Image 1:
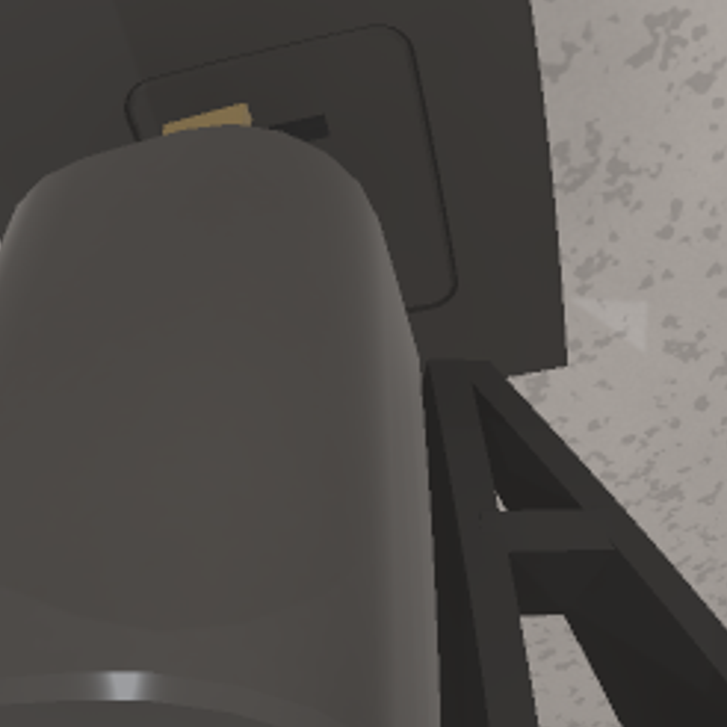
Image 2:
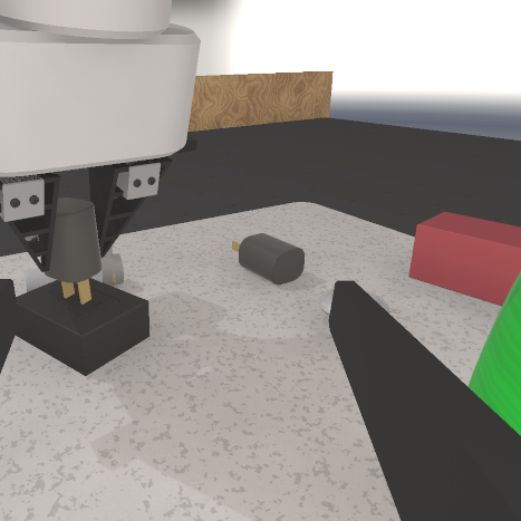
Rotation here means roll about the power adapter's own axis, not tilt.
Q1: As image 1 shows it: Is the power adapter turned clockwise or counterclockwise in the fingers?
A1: Counterclockwise
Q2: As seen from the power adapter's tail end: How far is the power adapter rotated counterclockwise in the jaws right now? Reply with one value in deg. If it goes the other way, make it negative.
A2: +18
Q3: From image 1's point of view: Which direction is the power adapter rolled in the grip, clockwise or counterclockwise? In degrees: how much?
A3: Counterclockwise, 18 degrees
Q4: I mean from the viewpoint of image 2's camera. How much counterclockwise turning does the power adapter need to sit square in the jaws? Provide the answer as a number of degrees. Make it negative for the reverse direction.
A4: -18
